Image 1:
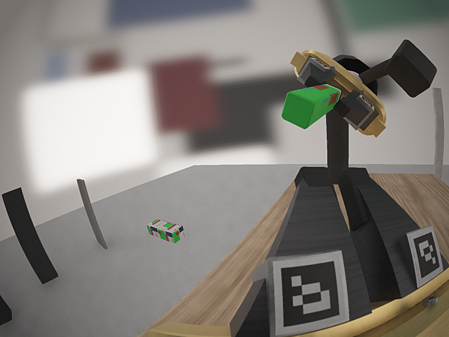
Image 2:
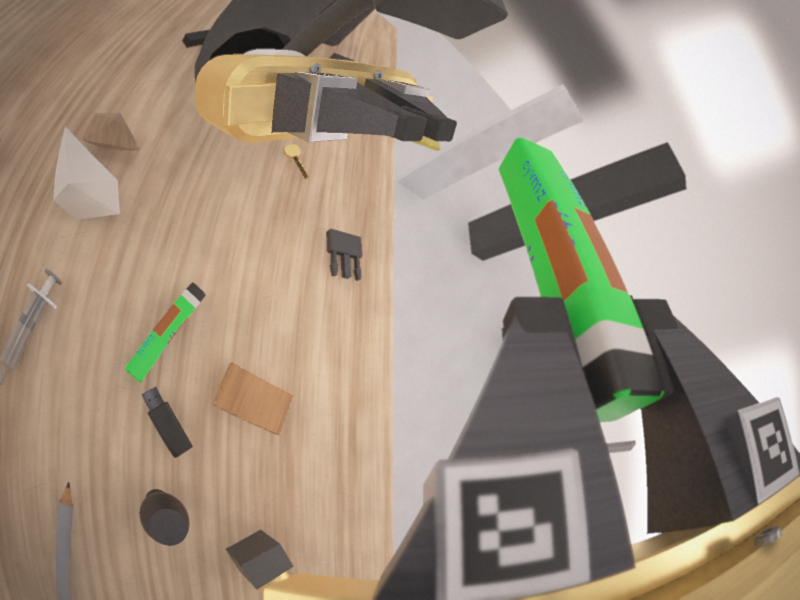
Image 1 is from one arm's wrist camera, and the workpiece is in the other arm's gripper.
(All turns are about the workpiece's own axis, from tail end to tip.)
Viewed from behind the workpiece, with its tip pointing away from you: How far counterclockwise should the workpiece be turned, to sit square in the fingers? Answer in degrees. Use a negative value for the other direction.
+17.2
